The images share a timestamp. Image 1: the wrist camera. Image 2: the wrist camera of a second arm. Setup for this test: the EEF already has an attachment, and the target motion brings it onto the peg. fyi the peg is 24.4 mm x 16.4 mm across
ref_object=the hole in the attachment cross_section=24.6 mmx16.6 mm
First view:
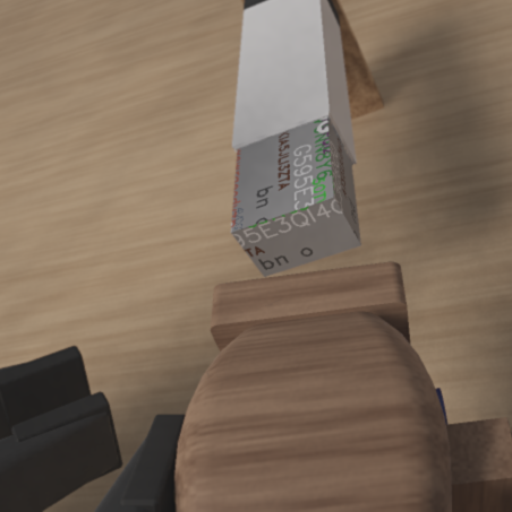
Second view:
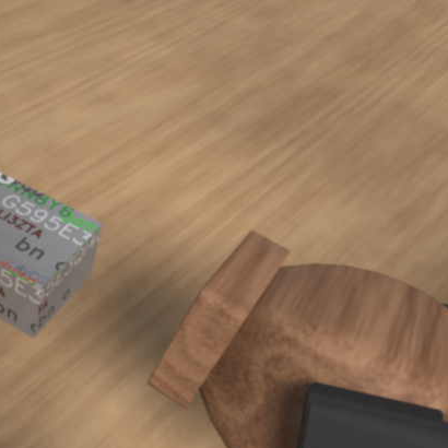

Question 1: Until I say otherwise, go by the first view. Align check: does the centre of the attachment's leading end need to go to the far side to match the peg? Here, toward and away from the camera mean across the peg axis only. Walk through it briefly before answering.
The first view: leading end at [316, 312], peg at [297, 239]
The second view: leading end at [200, 304], peg at [68, 280]
Let g be the gap along the axis, d the offset away from the first view's camera, and s the offset to the right in the first view
s ≈ 3.4 mm
In the first view it looks 13.7 mm out along the axis: 0.71 g + 0.7 d - 0.01 s = 13.7
In the second view it looks -8.5 mm across the axis (down is positive): 0.9 d - 0.44 s = -8.5
Solving: g = 27.0 mm, d = -7.8 mm
So: Yes
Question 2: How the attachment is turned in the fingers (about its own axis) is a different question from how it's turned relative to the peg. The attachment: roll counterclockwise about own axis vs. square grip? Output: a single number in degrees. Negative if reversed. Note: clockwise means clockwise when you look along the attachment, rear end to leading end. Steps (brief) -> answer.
Across its leading end, its midline runs from [228, 323] to [404, 300]
Square in the fingers, that would run from [226, 317] to [404, 306]
So it's rolled about 7° counterclockwise
So: 7
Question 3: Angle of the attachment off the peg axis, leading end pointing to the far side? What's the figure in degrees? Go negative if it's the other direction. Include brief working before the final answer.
If it were straight, the attachment would be seen about 52° from end-on
It's seen about 55° from end-on
Its rear end leans 55 - 52 = 3° to the far side, so its leading end points to the near side
So: -3
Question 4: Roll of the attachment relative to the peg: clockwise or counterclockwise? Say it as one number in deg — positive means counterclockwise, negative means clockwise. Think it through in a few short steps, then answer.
Across its leading end, its midline runs from [228, 323] to [404, 300]
Matched to the peg, that would run from [237, 334] to [400, 288]
So it's rolled about 15° clockwise
So: -15
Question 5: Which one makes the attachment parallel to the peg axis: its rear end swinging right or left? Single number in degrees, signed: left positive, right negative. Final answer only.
0
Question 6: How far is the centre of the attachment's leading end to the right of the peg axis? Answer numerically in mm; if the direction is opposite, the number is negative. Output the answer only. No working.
3.4
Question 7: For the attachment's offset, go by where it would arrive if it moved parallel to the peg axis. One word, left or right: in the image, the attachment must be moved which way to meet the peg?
left
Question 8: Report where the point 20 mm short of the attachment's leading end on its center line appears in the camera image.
[320, 411]
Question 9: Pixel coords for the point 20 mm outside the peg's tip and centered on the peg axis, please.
[298, 310]
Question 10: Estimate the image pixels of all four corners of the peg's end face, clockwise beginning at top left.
[230, 232], [333, 197], [361, 245], [264, 277]
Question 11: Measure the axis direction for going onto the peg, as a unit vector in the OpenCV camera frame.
[-0.08, -0.68, 0.73]
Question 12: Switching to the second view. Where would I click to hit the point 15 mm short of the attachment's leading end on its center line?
[268, 344]
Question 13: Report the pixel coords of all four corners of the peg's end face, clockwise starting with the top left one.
[102, 223], [90, 274], [34, 338], [41, 287]
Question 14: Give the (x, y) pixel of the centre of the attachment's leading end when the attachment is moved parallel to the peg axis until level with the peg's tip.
[87, 245]
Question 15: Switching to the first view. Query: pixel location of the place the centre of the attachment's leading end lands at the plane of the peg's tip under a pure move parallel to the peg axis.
[311, 213]
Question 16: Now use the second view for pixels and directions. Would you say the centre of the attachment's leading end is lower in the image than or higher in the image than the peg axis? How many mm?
Higher, 8.5 mm
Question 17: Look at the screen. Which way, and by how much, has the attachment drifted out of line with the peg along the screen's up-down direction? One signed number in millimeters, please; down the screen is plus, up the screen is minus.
-8.5 mm
